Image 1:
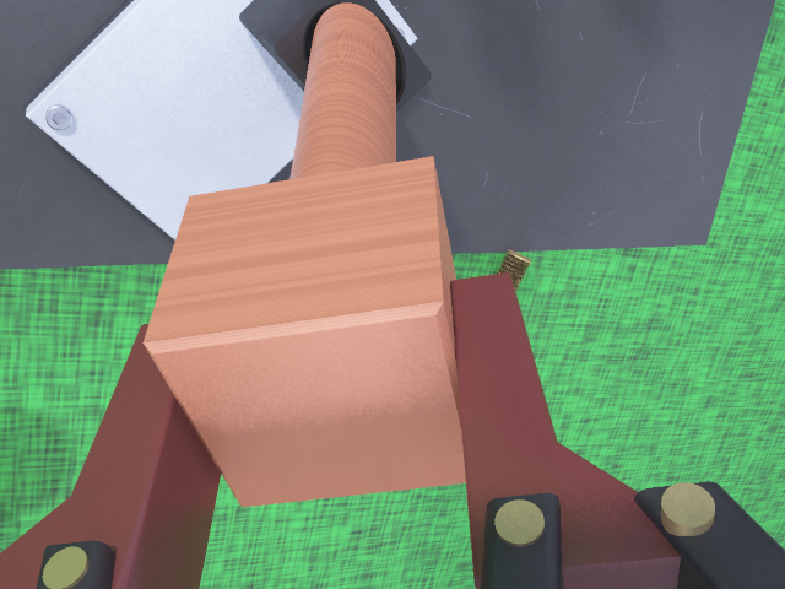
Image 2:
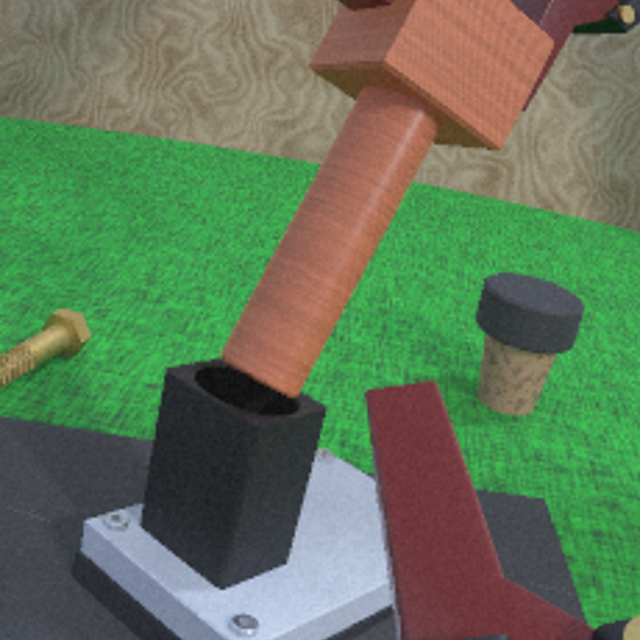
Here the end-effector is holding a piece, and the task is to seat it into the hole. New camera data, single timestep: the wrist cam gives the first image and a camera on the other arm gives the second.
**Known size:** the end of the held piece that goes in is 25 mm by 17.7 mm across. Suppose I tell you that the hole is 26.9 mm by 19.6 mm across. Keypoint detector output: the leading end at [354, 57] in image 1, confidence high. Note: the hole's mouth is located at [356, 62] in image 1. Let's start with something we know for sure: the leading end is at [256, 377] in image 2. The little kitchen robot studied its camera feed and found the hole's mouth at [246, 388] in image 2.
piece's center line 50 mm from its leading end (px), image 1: [344, 193]
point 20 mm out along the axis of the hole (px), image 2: [263, 305]
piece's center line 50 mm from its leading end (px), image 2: [362, 179]
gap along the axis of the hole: 4 mm
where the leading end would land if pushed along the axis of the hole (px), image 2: [253, 392]
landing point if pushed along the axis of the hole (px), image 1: [349, 53]
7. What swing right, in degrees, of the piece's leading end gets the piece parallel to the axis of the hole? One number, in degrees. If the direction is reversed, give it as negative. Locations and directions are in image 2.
16
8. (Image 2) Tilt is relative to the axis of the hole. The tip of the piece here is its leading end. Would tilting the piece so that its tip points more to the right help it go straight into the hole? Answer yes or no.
yes
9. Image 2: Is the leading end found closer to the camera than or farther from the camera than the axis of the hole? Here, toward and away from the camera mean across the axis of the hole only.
closer
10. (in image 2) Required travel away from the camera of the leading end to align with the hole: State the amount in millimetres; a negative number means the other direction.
2
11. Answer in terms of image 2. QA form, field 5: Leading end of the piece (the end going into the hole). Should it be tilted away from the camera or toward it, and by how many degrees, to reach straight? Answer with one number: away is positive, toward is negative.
19°
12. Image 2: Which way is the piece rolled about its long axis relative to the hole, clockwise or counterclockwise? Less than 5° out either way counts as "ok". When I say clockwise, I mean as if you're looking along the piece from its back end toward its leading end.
clockwise
